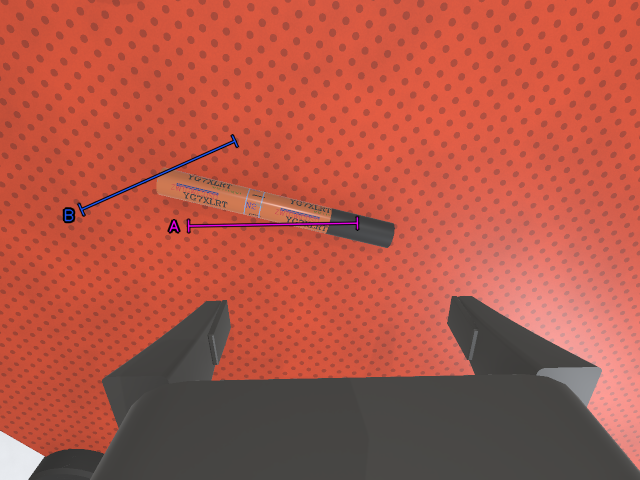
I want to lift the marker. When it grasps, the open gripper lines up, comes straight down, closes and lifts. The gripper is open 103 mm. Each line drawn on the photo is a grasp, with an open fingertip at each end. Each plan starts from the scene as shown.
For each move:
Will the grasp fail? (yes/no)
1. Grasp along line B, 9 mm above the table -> yes
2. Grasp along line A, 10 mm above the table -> yes
